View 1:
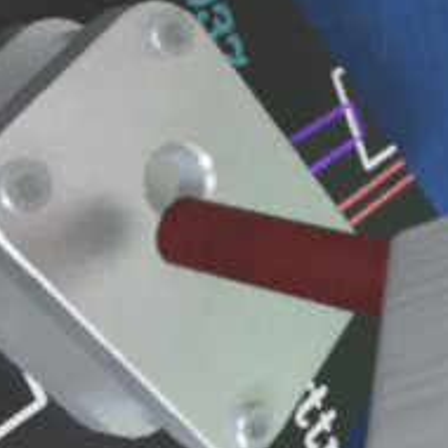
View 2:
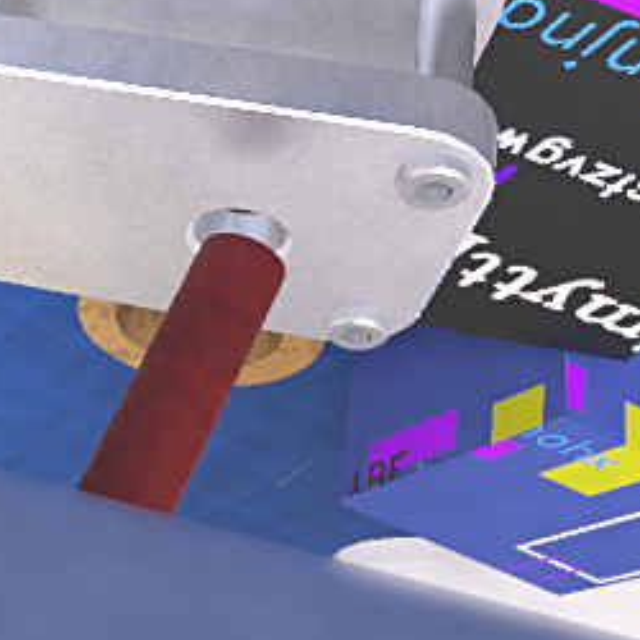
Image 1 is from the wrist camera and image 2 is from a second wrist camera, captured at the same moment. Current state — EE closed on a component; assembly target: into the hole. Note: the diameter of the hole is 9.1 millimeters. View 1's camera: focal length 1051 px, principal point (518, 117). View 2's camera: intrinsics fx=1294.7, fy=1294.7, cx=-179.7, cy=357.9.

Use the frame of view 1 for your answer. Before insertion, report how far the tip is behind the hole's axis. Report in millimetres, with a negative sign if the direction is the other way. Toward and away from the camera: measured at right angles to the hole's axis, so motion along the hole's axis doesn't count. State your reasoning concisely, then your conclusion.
View 1: tip at (182, 230), hole at (180, 181)
View 2: tip at (242, 261), hole at (237, 239)
Let g be the gap along the axis, d the offset away from view 1's camera, and s the offset downward in view 1
s ≈ 5.8 mm
In view 1 it looks 0.2 mm out along the axis: 0.6 g + 0.8 d - 0.03 s = 0.2
In view 2 it looks 0.7 mm across the axis (right is positive): -0.79 d - 0.62 s = 0.7
Solving: g = 7.9 mm, d = -5.4 mm
Final answer: -5.4
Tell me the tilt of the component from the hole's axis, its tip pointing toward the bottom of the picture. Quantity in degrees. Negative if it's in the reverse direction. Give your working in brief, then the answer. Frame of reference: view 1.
Tip at (182, 230)
20 mm back along its center line: (321, 264)
If it were straight, that would be at (302, 233)
The difference has a component of 32.3 px toward the bottom of the picture
At about 9.47 px/mm, that's 32.3 / 9.47 = 3.4 mm
Its tail end leans asin(3.4 / 20) = 10° that way, so its tip points toward the top of the picture
Final answer: -10
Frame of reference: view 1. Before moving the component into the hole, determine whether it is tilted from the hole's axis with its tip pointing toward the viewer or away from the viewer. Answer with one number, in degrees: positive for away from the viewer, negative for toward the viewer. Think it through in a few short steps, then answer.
Tip at (182, 230)
20 mm back along its center line: (321, 264)
If it were straight, that would be at (302, 233)
The difference has a component of 23.7 px away from the viewer
At about 6.93 px/mm, that's 23.7 / 6.93 = 3.4 mm
Its tail end leans asin(3.4 / 20) = 10° that way, so its tip points toward the viewer
Final answer: -10
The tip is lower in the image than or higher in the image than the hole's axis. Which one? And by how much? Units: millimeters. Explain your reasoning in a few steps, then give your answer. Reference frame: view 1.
Tip at (182, 230), hole at (180, 181)
Gap along the axis ≈ 7.9 mm
Pushed straight in, it lands at (140, 229)
Its miss has a component of 47.9 px toward the bottom of the picture
Scale that way ≈ 8.19 px/mm
Offset = 47.9 / 8.19 = 5.8 mm
Final answer: lower, 5.8 mm
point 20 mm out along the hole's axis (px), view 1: (291, 179)
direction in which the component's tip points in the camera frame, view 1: [-0.89, -0.14, 0.43]
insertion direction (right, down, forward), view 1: [-0.82, 0.05, 0.57]
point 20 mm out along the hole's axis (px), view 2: (209, 412)
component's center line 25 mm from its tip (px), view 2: (134, 480)
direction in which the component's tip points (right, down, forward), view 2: [0.50, -0.78, 0.37]
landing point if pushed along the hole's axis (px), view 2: (253, 193)
